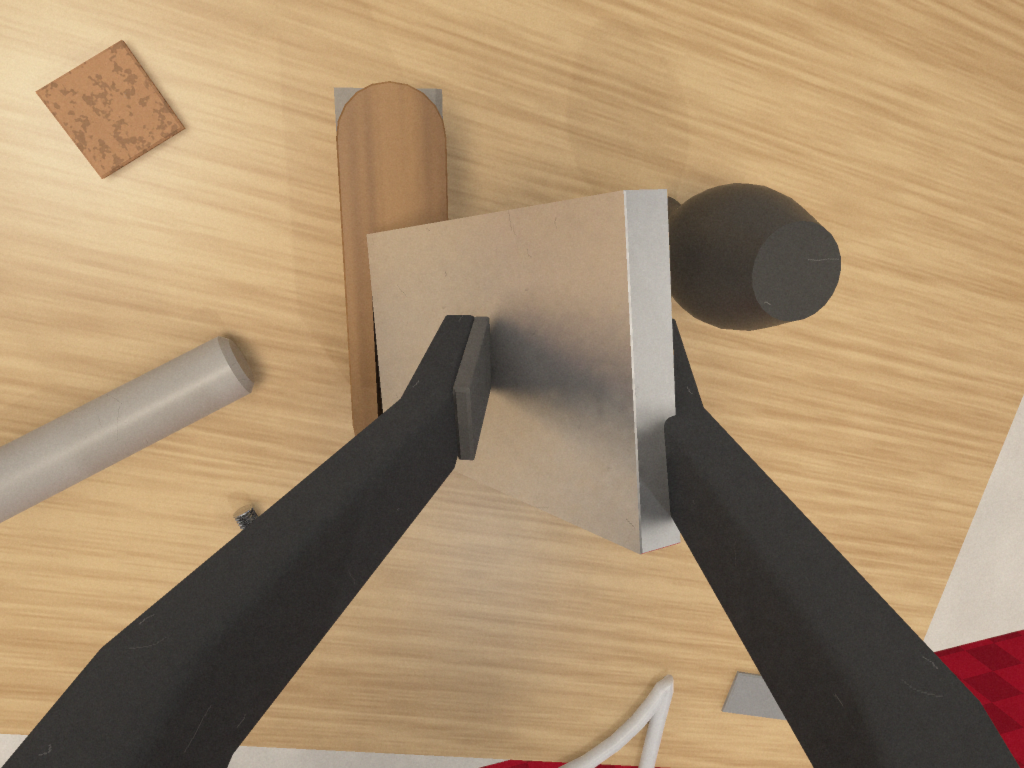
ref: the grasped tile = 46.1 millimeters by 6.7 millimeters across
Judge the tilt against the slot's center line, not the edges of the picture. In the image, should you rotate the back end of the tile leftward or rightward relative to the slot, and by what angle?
Leftward, 19°
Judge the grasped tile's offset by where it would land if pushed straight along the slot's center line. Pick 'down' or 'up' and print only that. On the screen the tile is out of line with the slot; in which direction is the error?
up
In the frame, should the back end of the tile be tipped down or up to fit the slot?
down
